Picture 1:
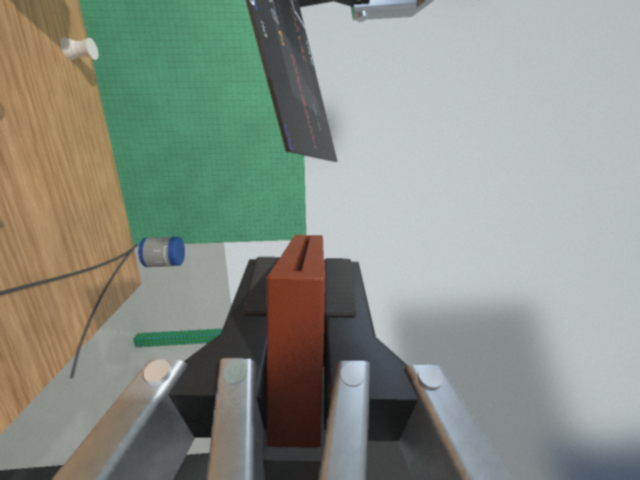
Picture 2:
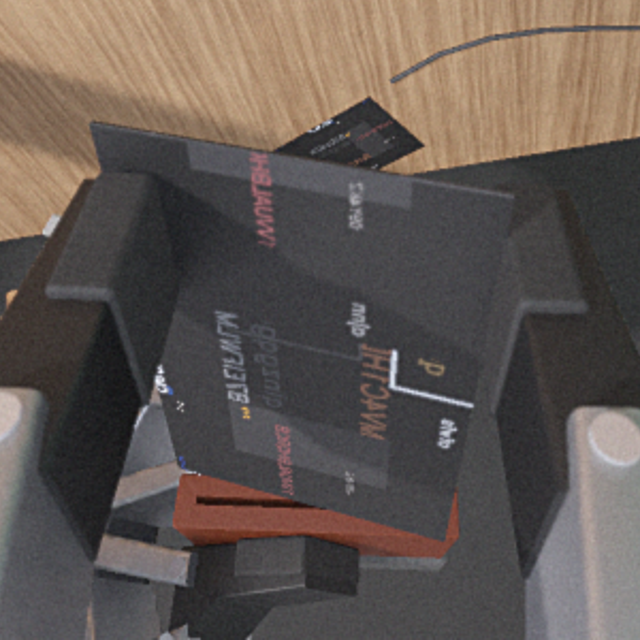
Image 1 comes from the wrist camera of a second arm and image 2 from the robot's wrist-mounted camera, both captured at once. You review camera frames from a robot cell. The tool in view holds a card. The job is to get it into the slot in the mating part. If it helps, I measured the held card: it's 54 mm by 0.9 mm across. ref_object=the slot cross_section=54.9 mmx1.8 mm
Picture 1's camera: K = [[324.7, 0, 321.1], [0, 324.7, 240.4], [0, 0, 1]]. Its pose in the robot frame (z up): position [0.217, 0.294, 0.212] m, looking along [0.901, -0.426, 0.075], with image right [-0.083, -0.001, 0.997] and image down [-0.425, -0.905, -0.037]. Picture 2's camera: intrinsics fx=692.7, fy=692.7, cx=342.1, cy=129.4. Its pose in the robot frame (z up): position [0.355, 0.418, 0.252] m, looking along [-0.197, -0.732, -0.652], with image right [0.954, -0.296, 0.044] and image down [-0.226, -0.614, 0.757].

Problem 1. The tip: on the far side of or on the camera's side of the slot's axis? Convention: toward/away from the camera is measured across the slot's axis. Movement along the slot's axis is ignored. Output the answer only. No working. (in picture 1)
Camera's side
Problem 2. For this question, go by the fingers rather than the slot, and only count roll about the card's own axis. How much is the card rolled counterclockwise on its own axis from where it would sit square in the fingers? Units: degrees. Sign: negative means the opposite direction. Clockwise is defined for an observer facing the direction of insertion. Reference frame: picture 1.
-13.1
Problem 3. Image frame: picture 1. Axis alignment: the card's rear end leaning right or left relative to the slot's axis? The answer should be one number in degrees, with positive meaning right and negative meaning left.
-15.7
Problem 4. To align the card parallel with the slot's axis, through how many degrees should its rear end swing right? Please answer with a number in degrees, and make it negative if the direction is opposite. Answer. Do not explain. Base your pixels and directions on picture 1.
15.7
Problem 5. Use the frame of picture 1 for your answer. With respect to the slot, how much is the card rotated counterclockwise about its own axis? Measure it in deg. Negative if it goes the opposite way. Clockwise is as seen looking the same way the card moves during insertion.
-13.0
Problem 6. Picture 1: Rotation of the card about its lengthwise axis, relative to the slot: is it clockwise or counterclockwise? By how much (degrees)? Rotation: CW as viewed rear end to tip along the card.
Clockwise, 13.0 deg
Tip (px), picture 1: (319, 158)
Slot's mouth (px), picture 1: (304, 248)
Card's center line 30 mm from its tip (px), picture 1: (290, 43)
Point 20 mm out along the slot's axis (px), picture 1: (305, 177)
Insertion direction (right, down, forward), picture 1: [-0.02, 0.99, 0.14]
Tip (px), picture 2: (306, 501)
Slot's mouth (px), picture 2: (316, 504)
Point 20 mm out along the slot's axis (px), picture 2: (313, 486)
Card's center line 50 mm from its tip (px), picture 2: (298, 341)
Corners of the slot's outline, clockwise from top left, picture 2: (199, 496), (435, 504), (435, 513), (198, 504)
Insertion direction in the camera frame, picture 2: [0.00, 0.62, 0.79]
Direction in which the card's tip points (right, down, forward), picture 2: [0.00, 0.81, 0.59]
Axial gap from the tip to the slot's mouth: 25.0 mm
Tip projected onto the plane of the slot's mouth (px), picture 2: (311, 523)
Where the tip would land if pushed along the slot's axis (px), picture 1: (317, 249)
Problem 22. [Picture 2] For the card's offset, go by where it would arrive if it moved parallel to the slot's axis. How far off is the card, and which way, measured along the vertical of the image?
3.7 mm toward the bottom
